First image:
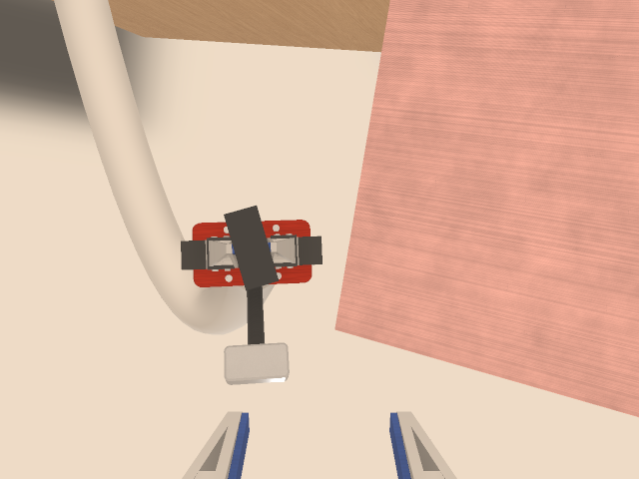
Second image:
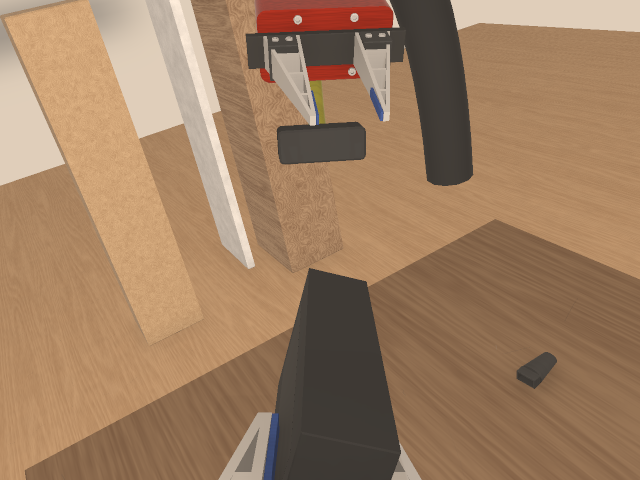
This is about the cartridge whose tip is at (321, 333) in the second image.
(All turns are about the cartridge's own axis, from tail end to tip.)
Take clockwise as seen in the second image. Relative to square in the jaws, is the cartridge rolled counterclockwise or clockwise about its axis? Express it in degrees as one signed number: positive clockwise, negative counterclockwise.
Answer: 14.2
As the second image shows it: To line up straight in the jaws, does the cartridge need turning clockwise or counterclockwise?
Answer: counterclockwise
